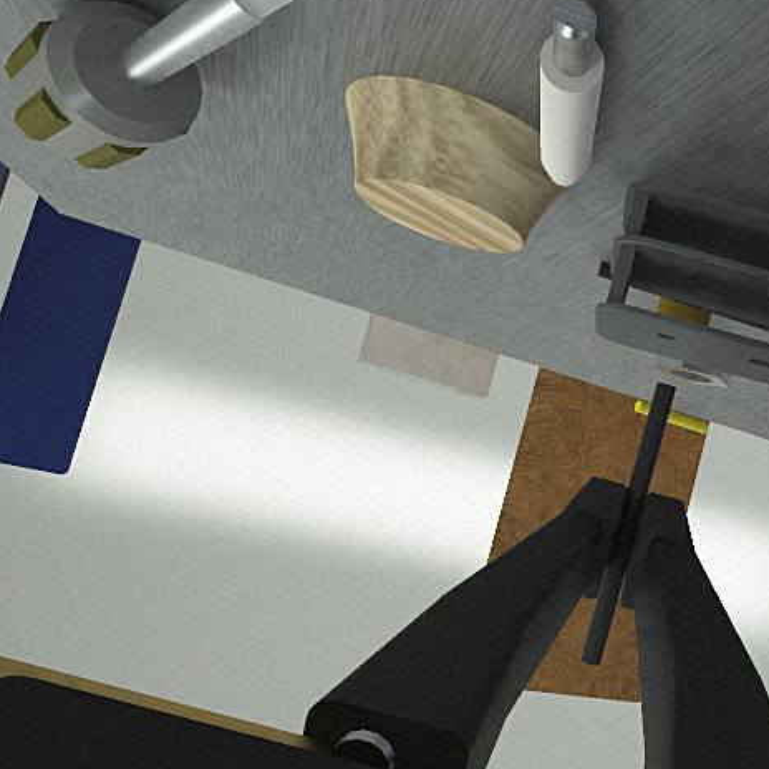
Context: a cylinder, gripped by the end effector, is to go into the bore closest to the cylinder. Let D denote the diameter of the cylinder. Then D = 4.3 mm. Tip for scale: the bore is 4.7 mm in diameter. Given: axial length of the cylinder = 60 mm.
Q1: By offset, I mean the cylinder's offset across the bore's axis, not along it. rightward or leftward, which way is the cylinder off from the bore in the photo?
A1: rightward
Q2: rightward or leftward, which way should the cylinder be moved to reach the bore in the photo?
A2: leftward
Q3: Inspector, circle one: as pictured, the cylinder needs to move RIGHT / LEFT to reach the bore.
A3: Left
